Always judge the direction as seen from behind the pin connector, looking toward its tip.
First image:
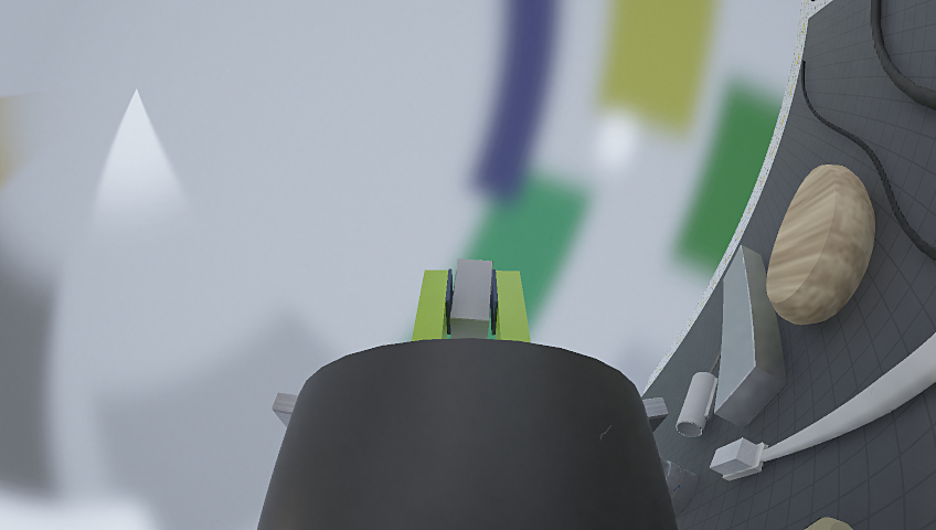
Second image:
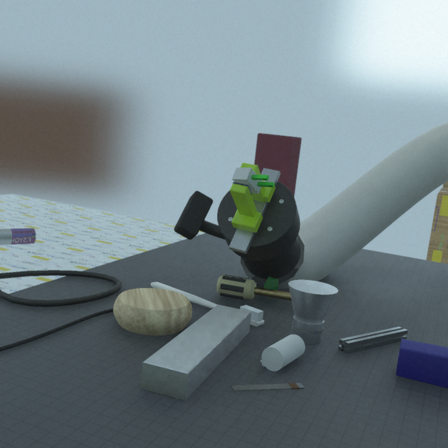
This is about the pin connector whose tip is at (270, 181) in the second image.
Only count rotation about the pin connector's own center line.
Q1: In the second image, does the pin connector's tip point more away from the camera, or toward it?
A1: Toward
